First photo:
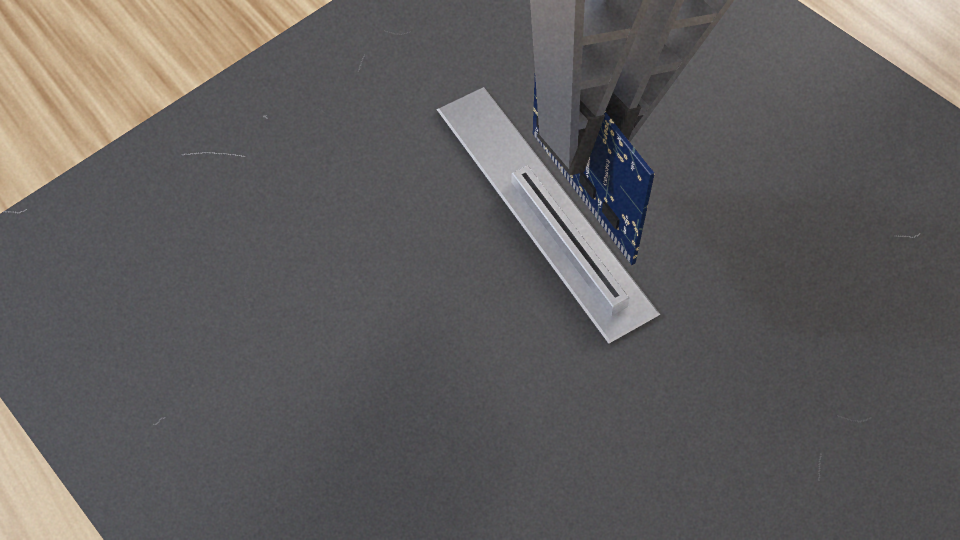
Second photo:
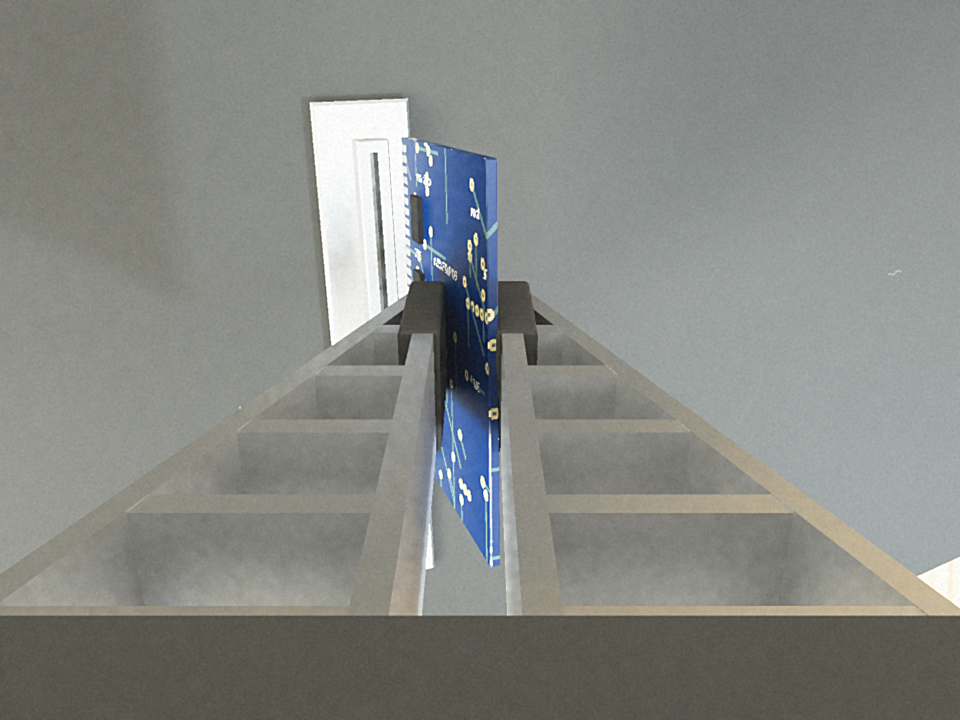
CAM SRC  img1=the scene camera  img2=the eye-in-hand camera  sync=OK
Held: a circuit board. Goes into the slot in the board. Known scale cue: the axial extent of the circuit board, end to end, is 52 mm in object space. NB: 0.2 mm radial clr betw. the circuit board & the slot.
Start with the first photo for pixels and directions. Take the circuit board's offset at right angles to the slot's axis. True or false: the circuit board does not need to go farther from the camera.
False

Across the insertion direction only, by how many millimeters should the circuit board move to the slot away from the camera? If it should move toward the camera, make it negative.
+4.0 mm

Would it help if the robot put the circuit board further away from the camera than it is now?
Yes

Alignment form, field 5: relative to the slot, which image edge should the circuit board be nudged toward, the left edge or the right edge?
Left edge

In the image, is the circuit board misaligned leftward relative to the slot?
No

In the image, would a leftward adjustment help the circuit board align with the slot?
Yes
